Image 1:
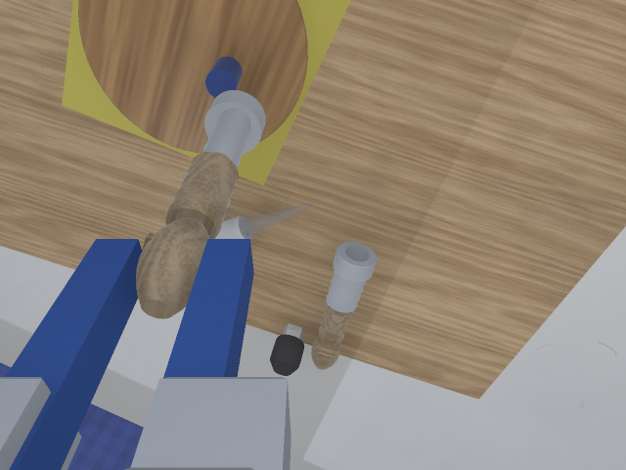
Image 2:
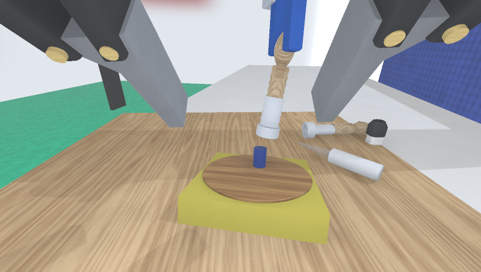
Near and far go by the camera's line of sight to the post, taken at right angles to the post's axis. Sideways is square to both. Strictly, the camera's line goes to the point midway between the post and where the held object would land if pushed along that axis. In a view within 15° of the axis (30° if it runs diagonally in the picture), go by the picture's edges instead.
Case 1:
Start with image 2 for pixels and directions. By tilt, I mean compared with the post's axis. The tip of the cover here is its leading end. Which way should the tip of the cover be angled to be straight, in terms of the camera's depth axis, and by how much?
Toward the camera, 2°
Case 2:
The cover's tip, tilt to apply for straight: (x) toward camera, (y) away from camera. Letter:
x
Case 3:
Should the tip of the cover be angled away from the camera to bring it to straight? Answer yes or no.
no
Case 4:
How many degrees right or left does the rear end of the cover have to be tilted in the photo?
8° left.
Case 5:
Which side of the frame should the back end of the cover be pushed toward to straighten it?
Left
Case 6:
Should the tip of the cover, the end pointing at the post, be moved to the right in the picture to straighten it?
Yes
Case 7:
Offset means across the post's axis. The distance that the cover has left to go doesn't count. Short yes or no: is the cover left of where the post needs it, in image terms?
No
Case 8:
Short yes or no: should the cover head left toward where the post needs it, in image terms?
Yes
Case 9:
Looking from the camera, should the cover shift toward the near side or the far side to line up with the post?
Near side
